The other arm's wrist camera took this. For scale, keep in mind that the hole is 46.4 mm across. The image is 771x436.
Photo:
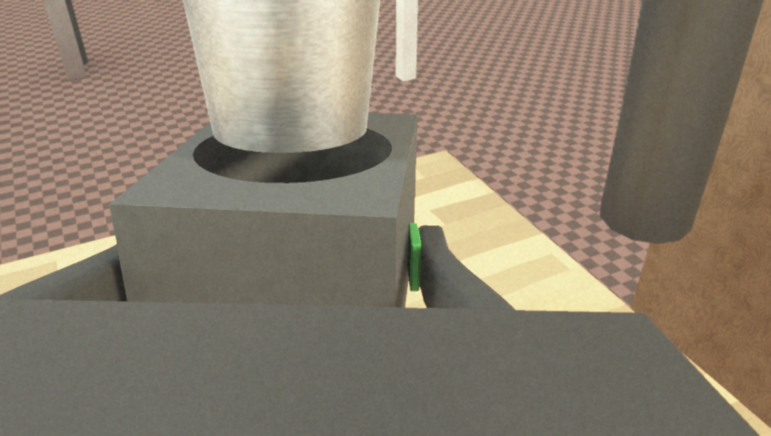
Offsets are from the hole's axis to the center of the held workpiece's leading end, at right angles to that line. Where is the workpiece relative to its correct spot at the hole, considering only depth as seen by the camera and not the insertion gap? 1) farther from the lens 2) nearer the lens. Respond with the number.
1
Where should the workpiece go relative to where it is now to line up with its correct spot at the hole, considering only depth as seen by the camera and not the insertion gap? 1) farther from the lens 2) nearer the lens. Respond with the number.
2
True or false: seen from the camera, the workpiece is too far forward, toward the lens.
False
